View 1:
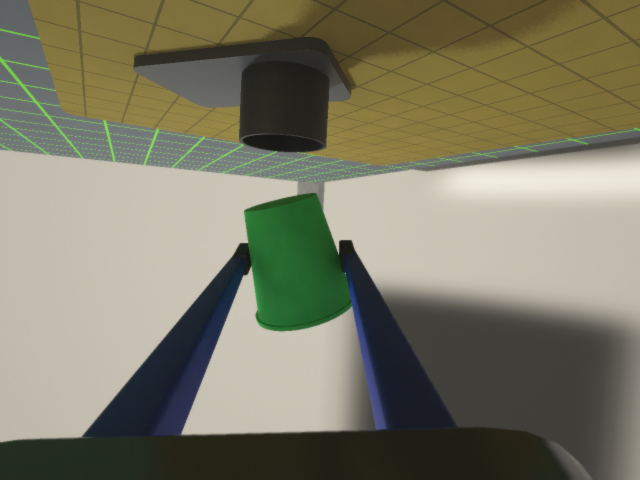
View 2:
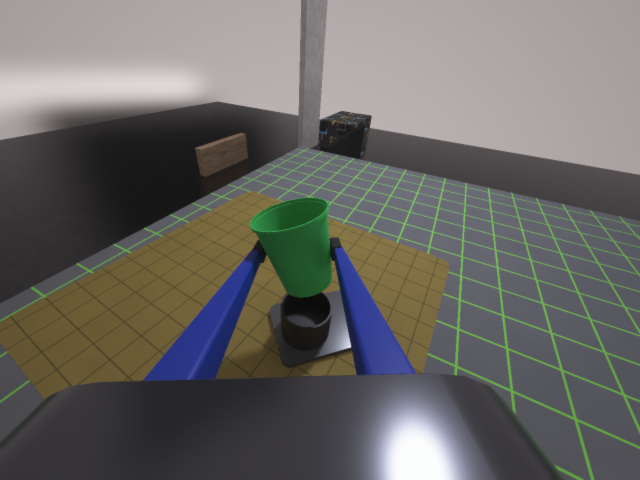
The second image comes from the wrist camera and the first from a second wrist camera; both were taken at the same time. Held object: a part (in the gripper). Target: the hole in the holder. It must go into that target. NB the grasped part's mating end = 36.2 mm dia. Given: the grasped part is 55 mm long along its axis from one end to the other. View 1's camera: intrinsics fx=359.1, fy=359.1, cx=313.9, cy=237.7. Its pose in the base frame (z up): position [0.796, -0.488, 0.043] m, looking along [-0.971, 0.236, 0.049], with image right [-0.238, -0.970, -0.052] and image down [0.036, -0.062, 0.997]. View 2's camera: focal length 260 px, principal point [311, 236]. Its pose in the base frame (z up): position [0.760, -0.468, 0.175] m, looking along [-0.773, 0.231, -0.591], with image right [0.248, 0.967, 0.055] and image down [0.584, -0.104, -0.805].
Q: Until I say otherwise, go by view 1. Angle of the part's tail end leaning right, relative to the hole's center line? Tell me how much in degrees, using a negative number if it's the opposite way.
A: +16.6
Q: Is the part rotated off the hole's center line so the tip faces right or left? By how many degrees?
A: left, 16.6 degrees
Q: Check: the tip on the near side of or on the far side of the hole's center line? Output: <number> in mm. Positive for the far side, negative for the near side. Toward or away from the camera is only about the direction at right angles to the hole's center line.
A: +1
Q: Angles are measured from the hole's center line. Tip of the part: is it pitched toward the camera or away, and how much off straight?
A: Toward, 8.2°
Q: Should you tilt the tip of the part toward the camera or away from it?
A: away
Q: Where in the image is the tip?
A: [280, 201]
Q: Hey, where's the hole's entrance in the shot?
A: [283, 144]
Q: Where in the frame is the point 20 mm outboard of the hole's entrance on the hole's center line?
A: [281, 186]
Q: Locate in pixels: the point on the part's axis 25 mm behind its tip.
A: [292, 250]
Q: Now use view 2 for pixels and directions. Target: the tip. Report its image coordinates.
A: [308, 280]
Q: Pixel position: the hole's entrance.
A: [306, 305]
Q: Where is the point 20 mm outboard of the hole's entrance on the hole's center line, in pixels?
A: [307, 288]
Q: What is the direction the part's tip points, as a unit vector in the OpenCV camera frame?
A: [0.22, 0.87, 0.44]
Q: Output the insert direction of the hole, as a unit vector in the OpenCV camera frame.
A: [-0.05, 0.81, 0.59]
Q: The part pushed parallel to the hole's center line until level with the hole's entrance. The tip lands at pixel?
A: [306, 304]
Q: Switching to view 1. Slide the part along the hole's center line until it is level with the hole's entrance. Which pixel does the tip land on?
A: [283, 144]
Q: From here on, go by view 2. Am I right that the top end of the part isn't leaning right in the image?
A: Yes
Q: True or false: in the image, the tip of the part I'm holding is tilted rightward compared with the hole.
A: True
